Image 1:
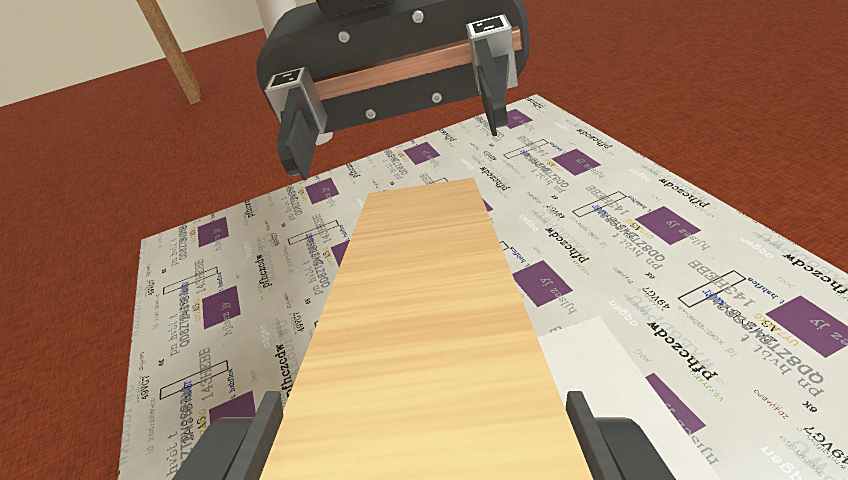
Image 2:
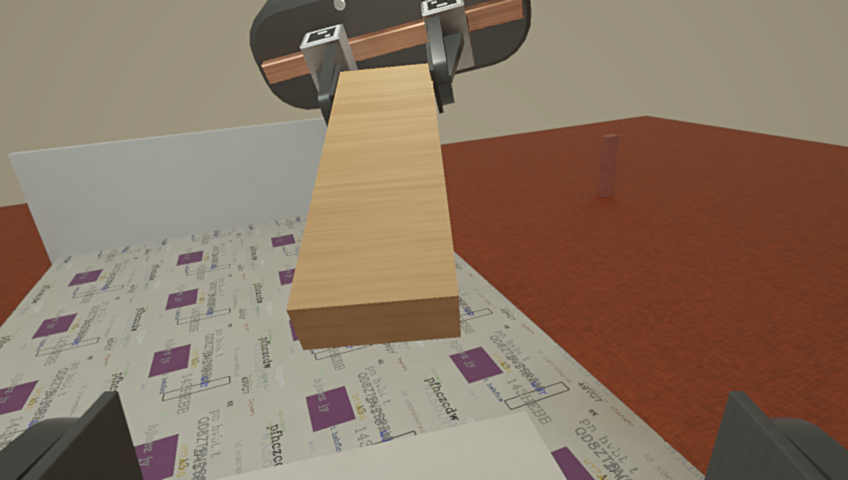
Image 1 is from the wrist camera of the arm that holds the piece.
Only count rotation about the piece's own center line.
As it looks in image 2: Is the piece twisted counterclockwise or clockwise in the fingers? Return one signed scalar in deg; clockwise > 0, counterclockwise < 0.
+9
